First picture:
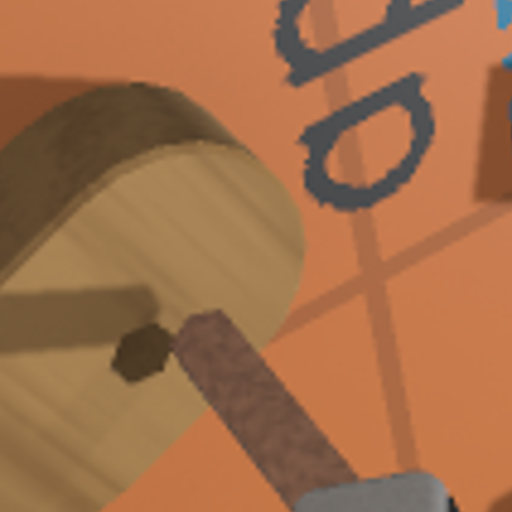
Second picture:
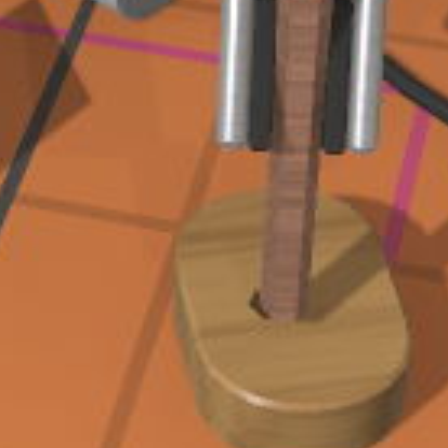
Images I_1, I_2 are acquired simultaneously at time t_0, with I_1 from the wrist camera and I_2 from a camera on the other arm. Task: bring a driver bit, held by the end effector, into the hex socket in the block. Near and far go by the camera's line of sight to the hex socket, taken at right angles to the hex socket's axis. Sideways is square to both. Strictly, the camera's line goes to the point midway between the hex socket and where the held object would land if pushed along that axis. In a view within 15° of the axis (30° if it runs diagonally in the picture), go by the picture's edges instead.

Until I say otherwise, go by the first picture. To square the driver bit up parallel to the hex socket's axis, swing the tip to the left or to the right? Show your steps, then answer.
Tip at (200, 336)
10 mm back along its center line: (258, 410)
If it were straight, that would be at (262, 407)
The difference has a component of 5.6 px to the left
At about 13.5 px/mm, that's 5.6 / 13.5 = 0.4 mm
Its tail end leans asin(0.4 / 10) = 2° that way, so its tip points to the right
Answer: Left
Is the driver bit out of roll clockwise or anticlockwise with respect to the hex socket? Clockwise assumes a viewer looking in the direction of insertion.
Clockwise
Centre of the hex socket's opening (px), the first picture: (142, 353)
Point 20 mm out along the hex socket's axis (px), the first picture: (267, 502)
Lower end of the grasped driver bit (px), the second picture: (283, 308)
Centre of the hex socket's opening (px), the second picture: (272, 302)
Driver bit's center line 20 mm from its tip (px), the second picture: (292, 186)
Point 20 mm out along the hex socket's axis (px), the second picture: (280, 187)
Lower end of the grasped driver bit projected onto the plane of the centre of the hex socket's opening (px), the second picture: (282, 327)
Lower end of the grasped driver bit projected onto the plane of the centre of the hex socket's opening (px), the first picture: (179, 312)
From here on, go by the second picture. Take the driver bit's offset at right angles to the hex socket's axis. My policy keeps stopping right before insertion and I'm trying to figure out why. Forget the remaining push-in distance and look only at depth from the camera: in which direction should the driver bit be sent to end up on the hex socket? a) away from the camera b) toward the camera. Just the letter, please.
a
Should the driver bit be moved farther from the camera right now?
Yes
